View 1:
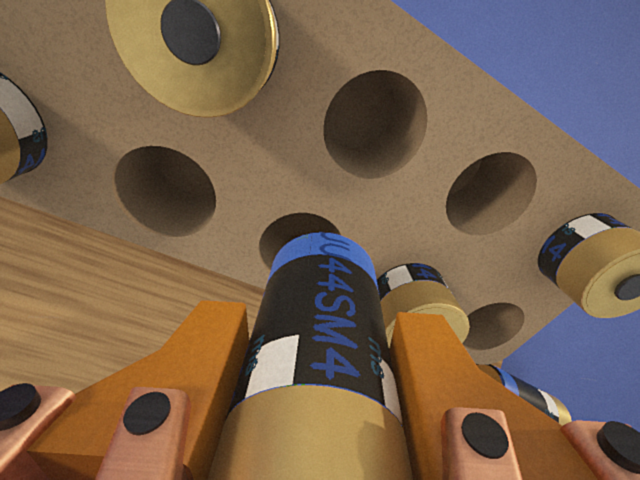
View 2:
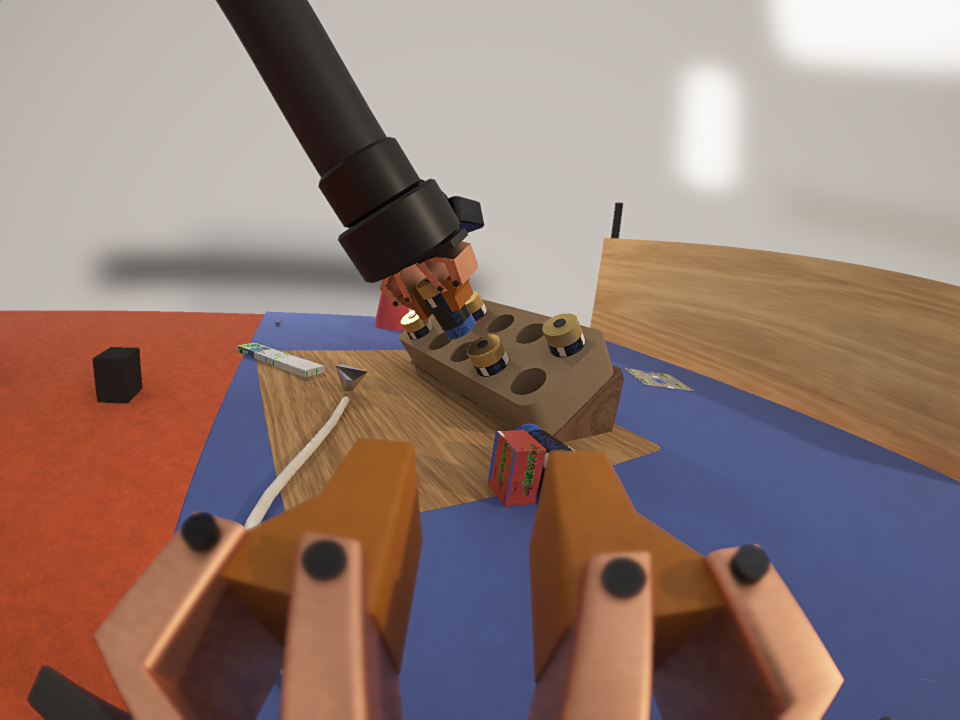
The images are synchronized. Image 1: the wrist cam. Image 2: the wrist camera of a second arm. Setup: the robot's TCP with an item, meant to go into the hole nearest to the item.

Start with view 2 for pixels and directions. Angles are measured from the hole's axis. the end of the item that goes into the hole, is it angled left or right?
right
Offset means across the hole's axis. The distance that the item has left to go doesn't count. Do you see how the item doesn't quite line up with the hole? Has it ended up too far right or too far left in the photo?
It's ended up too far right.
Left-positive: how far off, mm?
-6.6 mm
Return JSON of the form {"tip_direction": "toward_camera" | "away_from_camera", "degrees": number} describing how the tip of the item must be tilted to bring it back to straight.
{"tip_direction": "away_from_camera", "degrees": 5.5}
